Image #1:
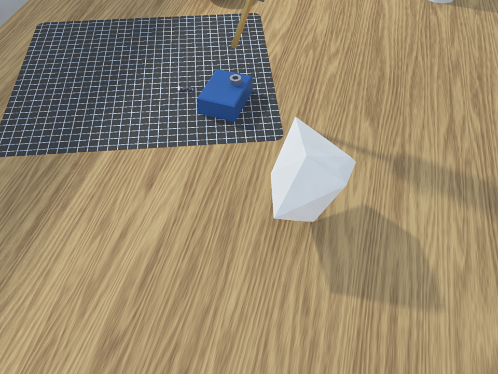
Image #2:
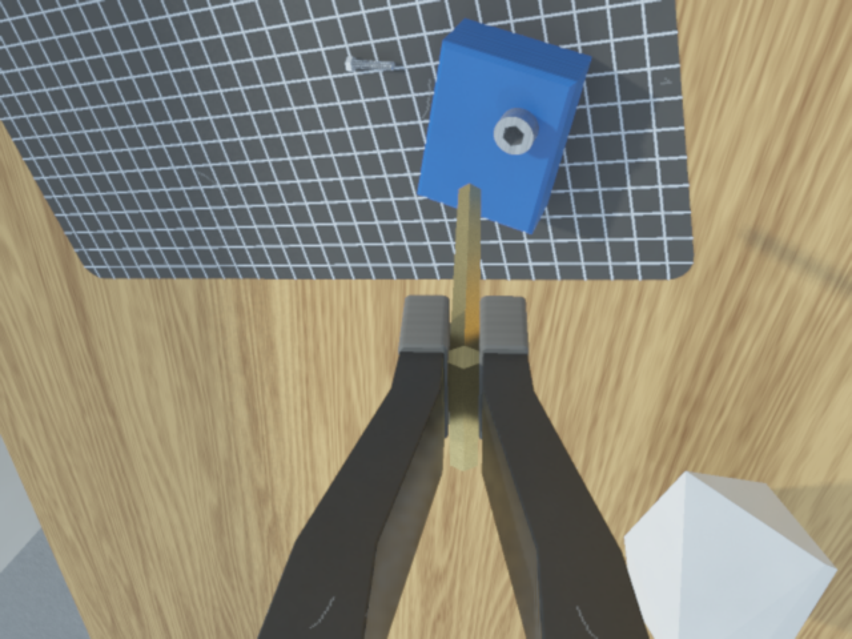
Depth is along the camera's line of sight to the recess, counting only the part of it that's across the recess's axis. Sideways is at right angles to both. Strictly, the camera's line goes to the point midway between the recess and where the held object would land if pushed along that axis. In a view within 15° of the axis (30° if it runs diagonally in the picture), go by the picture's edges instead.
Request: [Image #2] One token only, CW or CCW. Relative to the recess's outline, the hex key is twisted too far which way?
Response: CCW
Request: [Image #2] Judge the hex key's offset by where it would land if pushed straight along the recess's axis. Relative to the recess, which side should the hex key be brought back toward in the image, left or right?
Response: Right
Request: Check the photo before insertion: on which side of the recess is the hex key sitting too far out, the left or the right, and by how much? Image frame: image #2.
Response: The left, 1 mm
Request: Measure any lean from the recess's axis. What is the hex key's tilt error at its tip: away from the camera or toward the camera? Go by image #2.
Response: The tip is off by 11° away from the camera.
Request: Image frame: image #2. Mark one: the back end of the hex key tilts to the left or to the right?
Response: right
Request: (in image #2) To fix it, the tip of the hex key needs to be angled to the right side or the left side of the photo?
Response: It needs to be angled to the right side.
